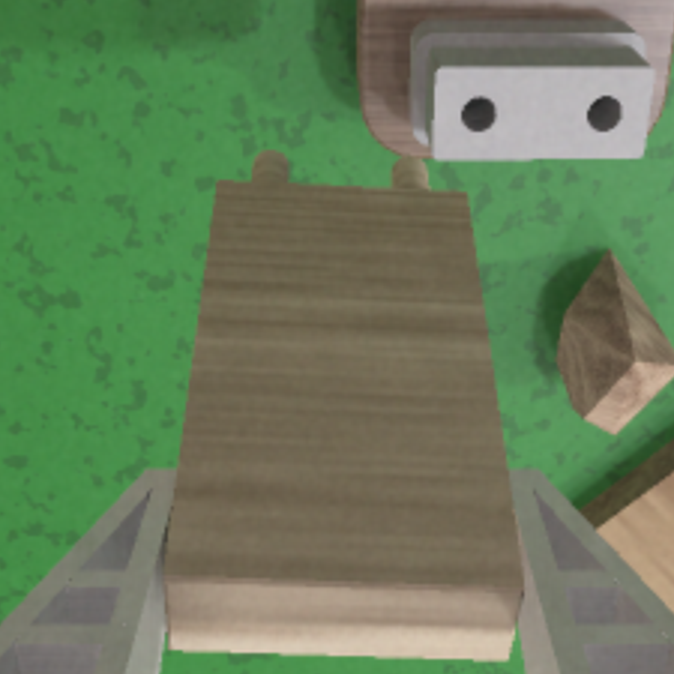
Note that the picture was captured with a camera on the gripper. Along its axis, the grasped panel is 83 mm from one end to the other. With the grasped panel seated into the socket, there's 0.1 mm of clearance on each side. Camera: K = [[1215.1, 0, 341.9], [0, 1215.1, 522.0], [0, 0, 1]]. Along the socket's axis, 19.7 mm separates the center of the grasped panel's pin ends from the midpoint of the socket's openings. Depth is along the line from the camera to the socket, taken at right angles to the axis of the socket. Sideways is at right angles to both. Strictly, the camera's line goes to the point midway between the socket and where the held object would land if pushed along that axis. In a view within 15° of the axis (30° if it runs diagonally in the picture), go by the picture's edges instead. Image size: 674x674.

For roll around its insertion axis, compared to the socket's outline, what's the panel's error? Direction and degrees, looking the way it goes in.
Clockwise 2.8°
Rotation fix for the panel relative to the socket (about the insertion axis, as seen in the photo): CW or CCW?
CCW
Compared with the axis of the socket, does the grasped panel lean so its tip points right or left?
right
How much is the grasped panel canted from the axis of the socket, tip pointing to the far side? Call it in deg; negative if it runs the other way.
-10.7
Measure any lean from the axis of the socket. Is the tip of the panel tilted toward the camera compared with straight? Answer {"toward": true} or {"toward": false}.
{"toward": true}
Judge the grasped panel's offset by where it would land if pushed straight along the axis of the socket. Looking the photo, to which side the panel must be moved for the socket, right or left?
Right
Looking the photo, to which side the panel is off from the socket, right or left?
Left
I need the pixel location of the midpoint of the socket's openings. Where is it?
(541, 114)
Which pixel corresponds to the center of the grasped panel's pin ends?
(340, 167)
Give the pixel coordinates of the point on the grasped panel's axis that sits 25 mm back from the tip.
(340, 267)
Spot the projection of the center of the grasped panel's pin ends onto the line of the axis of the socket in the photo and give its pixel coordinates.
(564, 151)
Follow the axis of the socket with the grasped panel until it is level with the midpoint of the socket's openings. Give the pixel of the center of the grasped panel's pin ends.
(337, 128)
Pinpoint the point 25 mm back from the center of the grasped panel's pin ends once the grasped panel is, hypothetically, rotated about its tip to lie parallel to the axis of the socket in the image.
(344, 229)
